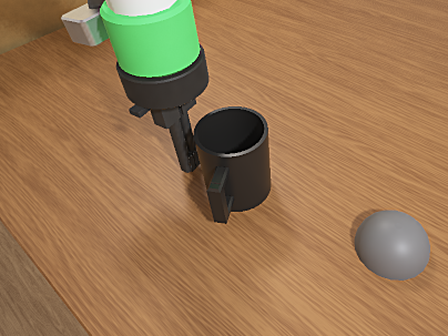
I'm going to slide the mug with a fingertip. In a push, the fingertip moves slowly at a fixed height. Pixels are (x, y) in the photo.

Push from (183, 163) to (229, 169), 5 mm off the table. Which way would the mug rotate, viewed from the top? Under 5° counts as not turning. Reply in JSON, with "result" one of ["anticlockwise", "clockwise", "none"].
{"result": "clockwise"}
